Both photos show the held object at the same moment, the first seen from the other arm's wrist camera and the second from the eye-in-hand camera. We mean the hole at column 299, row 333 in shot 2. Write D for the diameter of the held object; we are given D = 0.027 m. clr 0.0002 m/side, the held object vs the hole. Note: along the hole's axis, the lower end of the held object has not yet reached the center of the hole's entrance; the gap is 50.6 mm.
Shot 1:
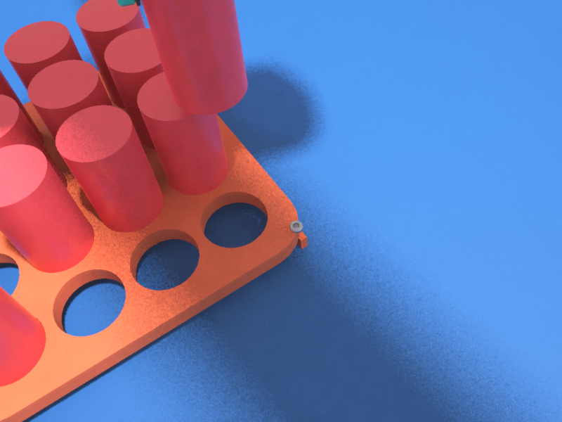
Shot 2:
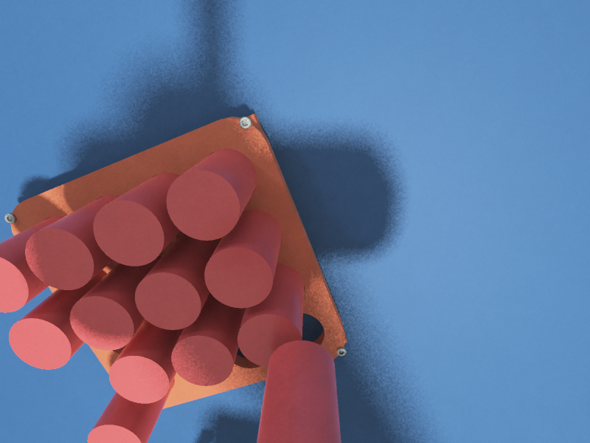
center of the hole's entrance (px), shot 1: (234, 218)
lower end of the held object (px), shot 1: (209, 87)
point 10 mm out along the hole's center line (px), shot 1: (230, 204)
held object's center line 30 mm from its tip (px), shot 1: (191, 12)
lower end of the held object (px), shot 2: (301, 367)
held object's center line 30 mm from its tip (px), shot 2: (299, 432)
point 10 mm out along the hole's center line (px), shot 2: (299, 345)
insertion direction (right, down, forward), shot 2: [0.04, -0.35, 0.94]
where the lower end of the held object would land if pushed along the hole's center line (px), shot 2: (303, 299)
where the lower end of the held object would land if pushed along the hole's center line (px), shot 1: (230, 176)

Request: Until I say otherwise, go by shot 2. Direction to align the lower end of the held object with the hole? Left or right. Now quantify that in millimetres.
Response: left, 1 mm

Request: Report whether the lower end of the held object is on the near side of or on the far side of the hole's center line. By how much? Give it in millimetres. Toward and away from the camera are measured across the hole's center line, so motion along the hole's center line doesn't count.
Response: near side, 22 mm
